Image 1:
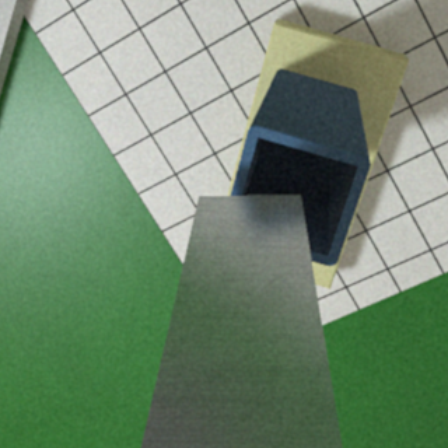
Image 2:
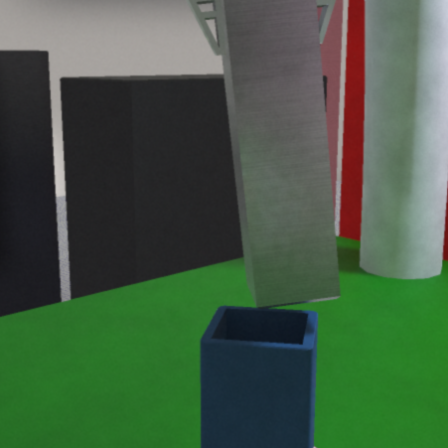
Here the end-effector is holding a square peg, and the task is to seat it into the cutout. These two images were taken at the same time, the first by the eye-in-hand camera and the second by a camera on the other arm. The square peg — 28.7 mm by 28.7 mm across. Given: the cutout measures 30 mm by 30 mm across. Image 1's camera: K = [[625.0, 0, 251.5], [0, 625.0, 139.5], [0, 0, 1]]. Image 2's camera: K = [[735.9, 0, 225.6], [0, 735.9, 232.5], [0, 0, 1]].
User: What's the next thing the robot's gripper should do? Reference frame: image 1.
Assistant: Swing the square peg's tail end 6.6° left, pivoting on its tip. Turn it 15.0° clockwise, as seen from its tail end. Move the square peg 1.0 cm right and 1.2 cm closer to the camera. Then guide it straight in.
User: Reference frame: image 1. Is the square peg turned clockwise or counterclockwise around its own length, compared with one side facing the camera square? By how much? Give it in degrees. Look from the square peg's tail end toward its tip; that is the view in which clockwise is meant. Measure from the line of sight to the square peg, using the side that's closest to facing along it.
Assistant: counterclockwise, 1.7°
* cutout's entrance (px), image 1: (293, 198)
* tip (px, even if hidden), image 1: (250, 239)
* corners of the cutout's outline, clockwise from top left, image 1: (258, 137), (358, 166), (328, 256), (232, 228)
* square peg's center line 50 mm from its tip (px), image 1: (247, 346)
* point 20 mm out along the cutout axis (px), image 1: (289, 225)
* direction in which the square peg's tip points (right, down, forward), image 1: [0.01, -0.31, 0.95]
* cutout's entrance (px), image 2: (261, 325)
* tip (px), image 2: (291, 292)
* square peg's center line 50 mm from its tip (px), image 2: (278, 153)
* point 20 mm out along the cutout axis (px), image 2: (262, 269)
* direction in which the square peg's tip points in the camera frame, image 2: [0.11, 0.97, 0.22]
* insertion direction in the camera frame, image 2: [0.00, 0.97, 0.23]
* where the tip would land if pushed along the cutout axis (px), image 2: (291, 314)
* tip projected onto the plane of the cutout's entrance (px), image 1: (253, 228)
